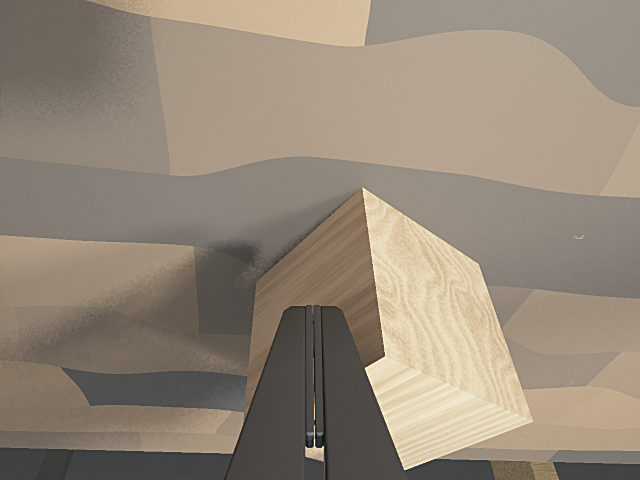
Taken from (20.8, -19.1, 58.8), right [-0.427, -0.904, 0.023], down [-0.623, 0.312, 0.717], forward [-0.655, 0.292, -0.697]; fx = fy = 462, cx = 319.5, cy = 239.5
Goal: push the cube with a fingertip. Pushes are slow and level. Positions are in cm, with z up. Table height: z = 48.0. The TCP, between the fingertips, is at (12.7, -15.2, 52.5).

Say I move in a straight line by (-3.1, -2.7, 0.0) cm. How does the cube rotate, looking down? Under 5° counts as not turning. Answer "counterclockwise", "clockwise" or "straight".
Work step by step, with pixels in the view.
The push goes from (312, 313) to (458, 346).
In the view, it goes mostly right.
The center of mass is at (374, 341). Projected to the push's height, it's at (379, 388).
The push's line passes above the center of mass.
Pushing right, above the center of mass, turns it clockwise.
Answer: clockwise

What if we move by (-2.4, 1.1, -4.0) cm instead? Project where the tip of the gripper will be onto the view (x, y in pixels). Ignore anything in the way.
(314, 260)

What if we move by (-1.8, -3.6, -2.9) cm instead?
(456, 228)
